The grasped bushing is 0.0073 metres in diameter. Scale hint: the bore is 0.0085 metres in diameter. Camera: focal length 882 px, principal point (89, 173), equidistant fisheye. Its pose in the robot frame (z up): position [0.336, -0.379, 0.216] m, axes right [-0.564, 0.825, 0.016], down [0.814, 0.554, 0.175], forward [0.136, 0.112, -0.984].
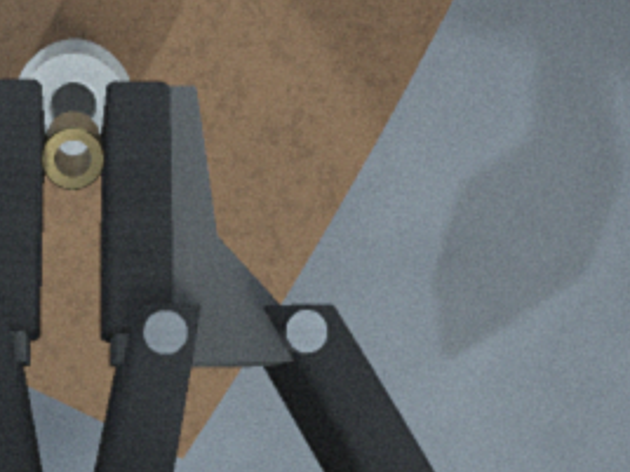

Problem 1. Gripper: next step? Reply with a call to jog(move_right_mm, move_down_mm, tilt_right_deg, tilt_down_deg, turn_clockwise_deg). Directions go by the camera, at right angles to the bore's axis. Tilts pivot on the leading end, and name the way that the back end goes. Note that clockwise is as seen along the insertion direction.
jog(0.0, 0.0, 0, 0, 0)

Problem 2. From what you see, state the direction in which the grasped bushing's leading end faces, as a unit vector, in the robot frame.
[0.00, 0.00, -1.00]

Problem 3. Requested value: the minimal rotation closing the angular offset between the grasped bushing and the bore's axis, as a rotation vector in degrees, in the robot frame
[0, 0, 0]

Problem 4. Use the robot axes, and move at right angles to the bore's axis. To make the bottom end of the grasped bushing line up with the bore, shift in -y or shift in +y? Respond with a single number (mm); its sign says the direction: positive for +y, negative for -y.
0.0

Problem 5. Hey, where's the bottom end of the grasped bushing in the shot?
(73, 139)

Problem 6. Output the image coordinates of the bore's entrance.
(73, 105)

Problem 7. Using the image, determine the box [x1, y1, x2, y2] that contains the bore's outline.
[50, 82, 96, 128]

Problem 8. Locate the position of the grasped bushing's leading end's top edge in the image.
(73, 111)

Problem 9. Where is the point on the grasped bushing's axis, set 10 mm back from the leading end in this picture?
(73, 150)

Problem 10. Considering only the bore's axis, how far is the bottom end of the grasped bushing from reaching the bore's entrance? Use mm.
Hard to tell when looking along the axis: about 36 to 53 mm. A look from the side would help.

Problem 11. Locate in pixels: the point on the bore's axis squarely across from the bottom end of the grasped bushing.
(73, 139)

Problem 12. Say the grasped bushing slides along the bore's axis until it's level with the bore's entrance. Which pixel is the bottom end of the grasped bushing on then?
(73, 105)
